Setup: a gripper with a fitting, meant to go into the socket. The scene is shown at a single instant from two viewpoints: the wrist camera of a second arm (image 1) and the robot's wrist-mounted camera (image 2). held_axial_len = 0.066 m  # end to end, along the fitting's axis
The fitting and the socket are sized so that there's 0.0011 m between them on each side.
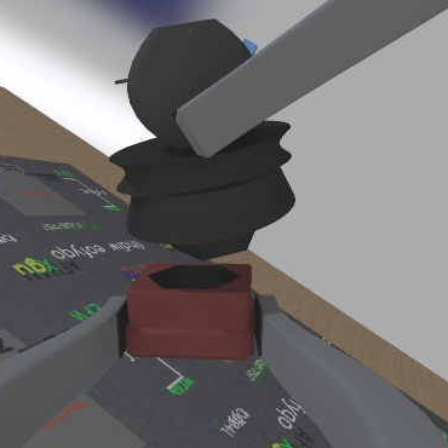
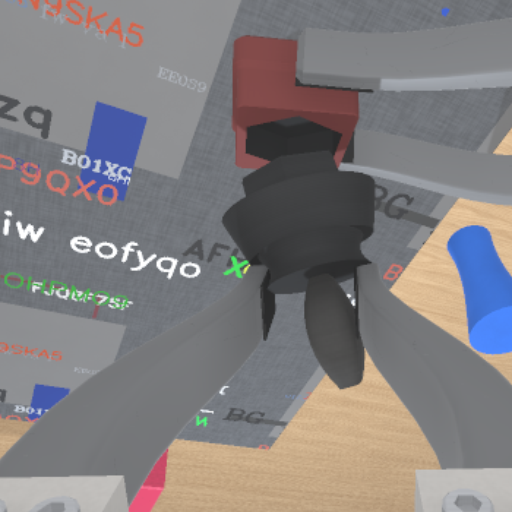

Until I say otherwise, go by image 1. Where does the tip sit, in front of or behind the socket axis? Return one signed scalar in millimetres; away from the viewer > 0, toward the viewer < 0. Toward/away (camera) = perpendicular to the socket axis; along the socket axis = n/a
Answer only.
0
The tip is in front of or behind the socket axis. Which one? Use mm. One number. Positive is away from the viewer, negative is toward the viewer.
0
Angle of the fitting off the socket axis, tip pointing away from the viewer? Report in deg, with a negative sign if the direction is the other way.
16
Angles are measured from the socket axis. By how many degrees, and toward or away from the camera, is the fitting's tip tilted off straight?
16 degrees, away from the camera.
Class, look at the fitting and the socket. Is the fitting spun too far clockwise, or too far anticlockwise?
anticlockwise
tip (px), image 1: (215, 238)
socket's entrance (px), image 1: (193, 276)
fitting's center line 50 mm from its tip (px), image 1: (193, 87)
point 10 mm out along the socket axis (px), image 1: (193, 248)
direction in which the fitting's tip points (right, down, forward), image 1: [0.12, 0.82, 0.56]
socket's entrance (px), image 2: (292, 143)
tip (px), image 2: (290, 170)
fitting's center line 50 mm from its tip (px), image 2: (336, 329)
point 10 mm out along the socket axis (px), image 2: (292, 171)
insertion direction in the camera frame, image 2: [-0.02, -0.96, 0.28]
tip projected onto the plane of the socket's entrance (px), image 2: (290, 131)
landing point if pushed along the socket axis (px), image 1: (215, 275)
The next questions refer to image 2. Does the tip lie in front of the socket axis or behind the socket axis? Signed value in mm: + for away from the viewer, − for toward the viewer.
-8
